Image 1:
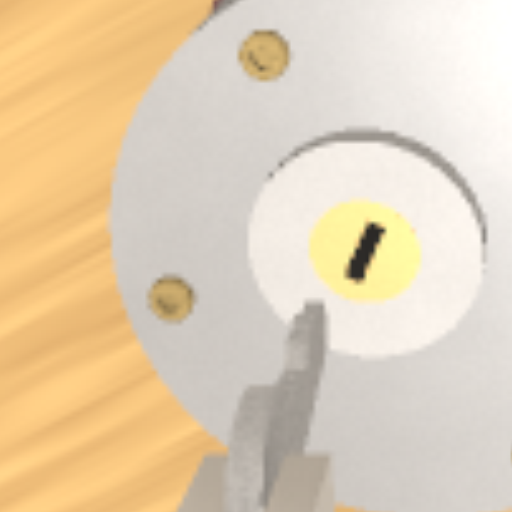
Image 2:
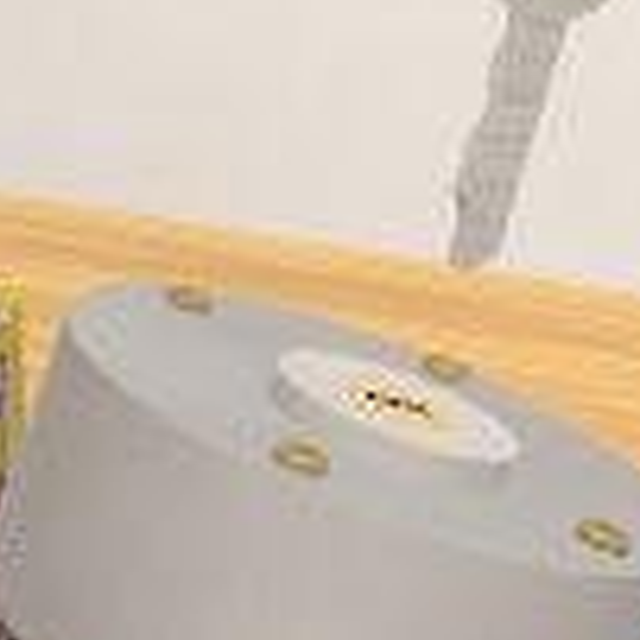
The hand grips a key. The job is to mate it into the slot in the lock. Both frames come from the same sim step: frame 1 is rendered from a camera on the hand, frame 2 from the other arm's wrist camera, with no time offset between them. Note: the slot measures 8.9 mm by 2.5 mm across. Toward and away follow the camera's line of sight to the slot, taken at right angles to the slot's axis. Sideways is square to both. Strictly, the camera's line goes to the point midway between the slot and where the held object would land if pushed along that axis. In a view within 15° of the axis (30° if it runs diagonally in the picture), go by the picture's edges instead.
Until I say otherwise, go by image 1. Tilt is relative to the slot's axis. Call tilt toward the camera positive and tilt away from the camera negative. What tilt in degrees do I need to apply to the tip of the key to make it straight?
+3°
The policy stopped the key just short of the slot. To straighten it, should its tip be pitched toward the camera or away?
Its tip should be pitched toward the camera.
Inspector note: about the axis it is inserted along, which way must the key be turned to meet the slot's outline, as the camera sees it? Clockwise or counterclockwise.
clockwise
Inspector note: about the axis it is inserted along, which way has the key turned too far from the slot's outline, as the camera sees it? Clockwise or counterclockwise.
counterclockwise
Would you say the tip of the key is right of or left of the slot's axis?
Left
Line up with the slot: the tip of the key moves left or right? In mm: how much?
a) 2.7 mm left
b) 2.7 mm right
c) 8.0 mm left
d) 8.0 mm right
b
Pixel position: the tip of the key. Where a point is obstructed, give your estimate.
(316, 311)
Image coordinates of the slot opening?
(364, 252)
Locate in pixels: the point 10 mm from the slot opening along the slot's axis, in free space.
(350, 286)
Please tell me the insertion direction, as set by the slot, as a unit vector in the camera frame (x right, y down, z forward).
[0.07, -0.53, 0.85]
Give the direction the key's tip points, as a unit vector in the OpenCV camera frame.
[-0.02, -0.51, 0.86]
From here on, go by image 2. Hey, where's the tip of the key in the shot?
(460, 268)
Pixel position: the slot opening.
(398, 403)
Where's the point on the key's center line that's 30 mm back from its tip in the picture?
(534, 24)
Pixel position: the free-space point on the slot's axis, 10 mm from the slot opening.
(427, 329)
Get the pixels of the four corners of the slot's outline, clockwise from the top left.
(362, 391), (427, 408), (434, 416), (368, 398)
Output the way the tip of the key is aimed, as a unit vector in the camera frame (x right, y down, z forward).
[-0.24, 0.95, 0.20]
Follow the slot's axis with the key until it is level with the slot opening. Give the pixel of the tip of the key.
(404, 411)
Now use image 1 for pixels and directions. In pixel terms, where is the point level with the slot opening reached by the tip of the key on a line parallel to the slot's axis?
(345, 243)
